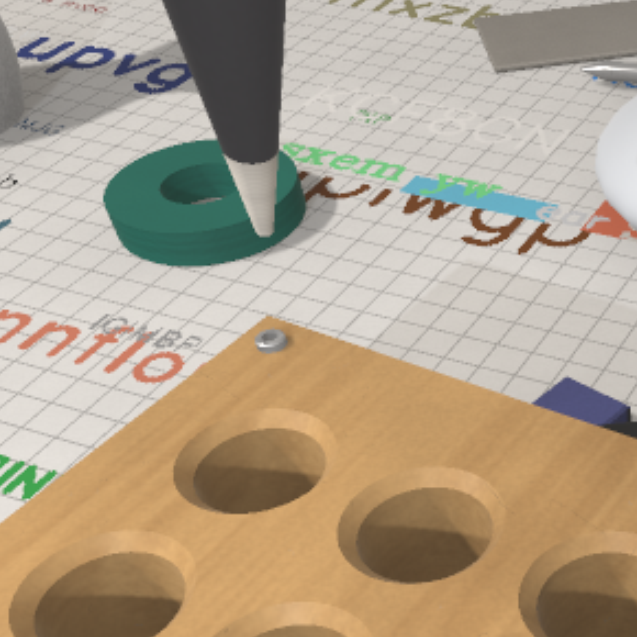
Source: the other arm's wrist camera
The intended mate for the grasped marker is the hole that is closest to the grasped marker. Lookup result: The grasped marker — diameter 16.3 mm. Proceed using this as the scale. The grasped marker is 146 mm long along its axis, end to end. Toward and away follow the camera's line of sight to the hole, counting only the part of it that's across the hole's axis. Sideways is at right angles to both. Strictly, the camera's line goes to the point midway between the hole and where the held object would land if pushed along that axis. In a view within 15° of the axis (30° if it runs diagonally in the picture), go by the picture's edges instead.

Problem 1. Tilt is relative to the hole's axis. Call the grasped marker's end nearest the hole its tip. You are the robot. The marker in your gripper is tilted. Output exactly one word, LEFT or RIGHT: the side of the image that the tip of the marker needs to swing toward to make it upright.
RIGHT
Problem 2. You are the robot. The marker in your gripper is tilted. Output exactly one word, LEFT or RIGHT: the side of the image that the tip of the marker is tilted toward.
LEFT
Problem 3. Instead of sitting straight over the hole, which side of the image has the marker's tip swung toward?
Left
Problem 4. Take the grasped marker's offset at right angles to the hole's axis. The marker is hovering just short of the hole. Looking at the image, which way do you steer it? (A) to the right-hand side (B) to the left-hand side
A
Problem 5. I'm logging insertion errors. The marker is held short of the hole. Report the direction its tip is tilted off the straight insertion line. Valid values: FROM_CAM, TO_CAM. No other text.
FROM_CAM
